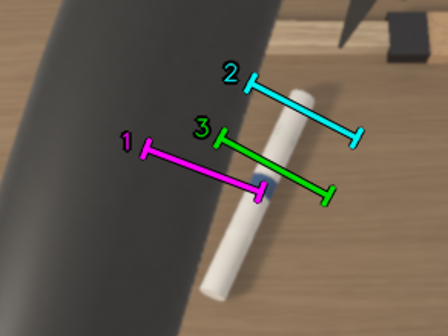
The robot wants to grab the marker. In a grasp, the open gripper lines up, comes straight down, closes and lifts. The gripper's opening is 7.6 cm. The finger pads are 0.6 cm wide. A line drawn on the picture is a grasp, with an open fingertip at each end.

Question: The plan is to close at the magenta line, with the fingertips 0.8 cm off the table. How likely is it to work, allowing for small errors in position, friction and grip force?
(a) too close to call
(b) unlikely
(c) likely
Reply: b
